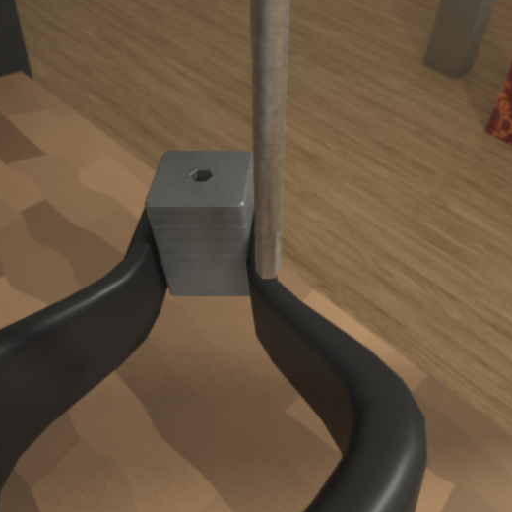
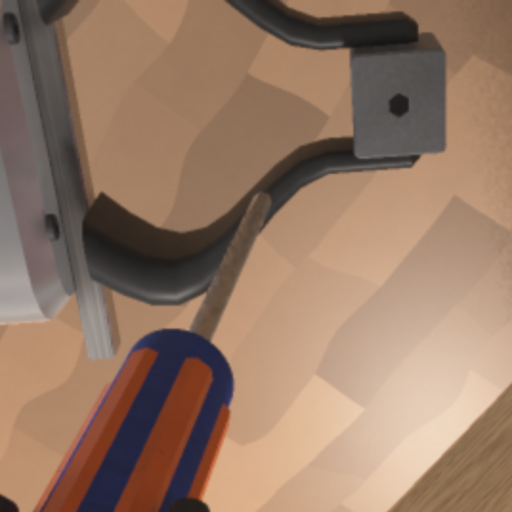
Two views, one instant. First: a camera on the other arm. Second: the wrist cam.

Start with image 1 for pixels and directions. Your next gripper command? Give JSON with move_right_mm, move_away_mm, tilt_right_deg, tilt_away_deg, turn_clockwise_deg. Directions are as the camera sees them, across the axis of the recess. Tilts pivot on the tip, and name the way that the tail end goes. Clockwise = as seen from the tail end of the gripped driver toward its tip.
{"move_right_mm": -8.2, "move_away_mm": 28.5, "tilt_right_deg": -3, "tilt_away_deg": 7, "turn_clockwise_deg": 8}
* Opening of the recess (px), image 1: [201, 175]
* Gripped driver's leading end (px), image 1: [267, 270]
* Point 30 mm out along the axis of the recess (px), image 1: [170, 10]
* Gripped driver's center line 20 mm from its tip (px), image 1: [268, 168]
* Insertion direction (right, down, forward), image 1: [0.00, 0.74, 0.67]
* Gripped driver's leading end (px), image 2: [262, 200]
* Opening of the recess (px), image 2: [399, 105]
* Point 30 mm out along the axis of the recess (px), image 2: [408, 139]
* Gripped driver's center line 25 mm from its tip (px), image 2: [239, 250]
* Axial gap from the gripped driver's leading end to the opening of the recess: 2 mm
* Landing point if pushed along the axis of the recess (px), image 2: [263, 197]
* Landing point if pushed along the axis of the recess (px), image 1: [268, 281]

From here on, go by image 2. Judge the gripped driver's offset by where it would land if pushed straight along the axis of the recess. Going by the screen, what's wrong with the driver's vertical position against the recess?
It's low

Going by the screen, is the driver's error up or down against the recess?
The error is down on the screen.

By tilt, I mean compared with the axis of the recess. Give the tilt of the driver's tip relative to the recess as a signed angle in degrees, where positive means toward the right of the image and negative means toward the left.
+5.8°

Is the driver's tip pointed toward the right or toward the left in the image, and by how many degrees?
Toward the right, 5.8°
